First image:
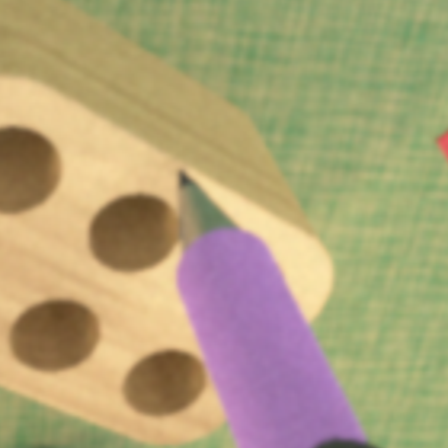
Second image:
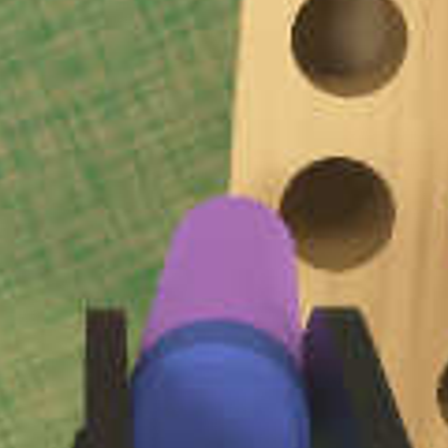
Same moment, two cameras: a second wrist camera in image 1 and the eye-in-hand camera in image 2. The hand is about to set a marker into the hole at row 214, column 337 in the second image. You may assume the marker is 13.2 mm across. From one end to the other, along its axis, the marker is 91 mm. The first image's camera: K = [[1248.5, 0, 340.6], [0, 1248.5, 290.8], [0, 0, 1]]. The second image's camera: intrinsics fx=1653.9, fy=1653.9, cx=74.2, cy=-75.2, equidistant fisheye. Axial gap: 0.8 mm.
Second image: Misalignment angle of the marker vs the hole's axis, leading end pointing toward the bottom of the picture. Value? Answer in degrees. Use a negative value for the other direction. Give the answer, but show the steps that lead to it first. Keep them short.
Leading end at (236, 213)
50 mm back along its center line: (227, 305)
If it were straight, that would be at (230, 298)
The difference has a component of 7.2 px toward the bottom of the picture
At about 10.59 px/mm, that's 7.2 / 10.59 = 0.7 mm
Its rear end leans asin(0.7 / 50) = 1° that way, so its leading end points toward the top of the picture
=> -1
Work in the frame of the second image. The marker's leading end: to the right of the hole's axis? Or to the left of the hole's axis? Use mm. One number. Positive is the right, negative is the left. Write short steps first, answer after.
Leading end at (236, 213), hole at (337, 214)
Gap along the axis ≈ 0.8 mm
Pushed straight in, it lands at (236, 212)
Its miss has a component of 100.9 px to the left
Scale that way ≈ 8.19 px/mm
Offset = 100.9 / 8.19 = 12.3 mm
=> -12.3
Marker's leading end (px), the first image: (181, 173)
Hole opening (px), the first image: (134, 233)
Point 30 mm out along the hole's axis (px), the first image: (177, 352)
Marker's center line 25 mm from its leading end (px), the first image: (221, 263)
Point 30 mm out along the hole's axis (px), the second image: (351, 260)
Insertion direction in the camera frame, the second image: [0.11, 0.02, 0.99]
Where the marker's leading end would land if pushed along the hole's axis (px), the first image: (180, 170)
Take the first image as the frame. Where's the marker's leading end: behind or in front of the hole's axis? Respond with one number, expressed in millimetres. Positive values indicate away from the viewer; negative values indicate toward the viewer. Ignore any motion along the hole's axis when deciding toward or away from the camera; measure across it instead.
-7.5
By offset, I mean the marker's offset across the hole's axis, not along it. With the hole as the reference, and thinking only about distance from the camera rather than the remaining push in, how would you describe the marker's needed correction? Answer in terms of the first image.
Further from the camera
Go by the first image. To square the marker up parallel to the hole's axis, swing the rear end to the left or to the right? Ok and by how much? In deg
0°
